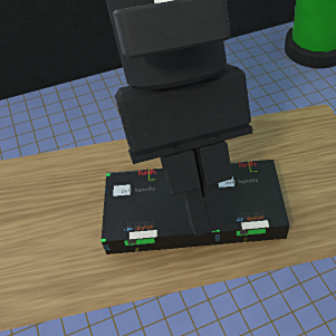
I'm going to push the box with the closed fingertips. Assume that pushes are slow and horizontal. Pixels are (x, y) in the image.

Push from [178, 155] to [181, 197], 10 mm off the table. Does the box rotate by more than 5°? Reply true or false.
true

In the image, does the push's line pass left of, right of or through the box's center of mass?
Left of it

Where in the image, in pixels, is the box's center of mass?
[194, 204]

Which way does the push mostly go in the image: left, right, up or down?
down
